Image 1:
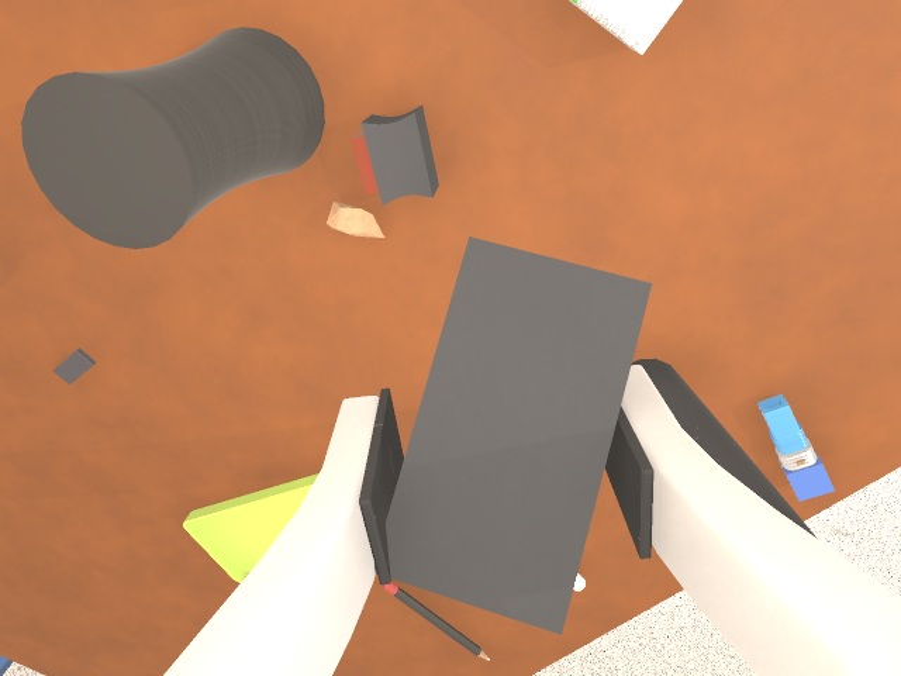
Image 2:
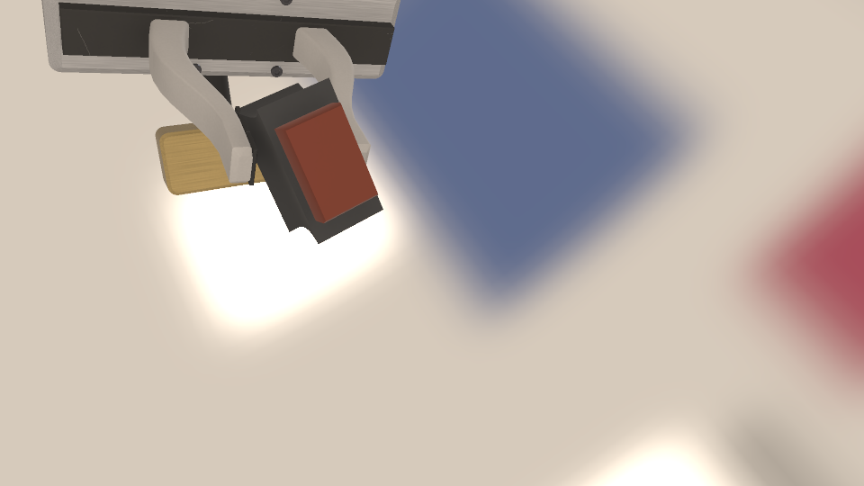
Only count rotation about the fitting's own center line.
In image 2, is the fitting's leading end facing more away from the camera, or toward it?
Toward

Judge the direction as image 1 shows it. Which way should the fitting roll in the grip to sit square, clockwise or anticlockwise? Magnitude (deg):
23° anticlockwise

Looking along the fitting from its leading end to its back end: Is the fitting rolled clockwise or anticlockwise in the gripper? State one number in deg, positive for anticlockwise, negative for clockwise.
23

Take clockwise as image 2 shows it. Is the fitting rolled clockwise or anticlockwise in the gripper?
Anticlockwise
